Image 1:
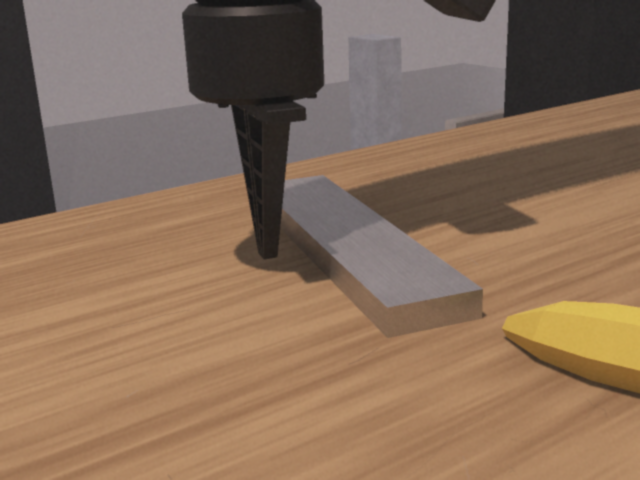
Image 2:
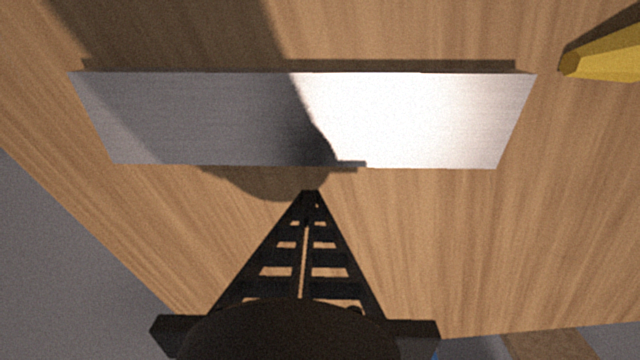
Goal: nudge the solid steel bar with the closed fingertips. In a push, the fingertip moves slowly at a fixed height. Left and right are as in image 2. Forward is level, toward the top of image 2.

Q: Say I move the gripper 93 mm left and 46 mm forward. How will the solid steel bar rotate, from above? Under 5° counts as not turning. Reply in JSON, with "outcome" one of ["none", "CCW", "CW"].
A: {"outcome": "CW"}
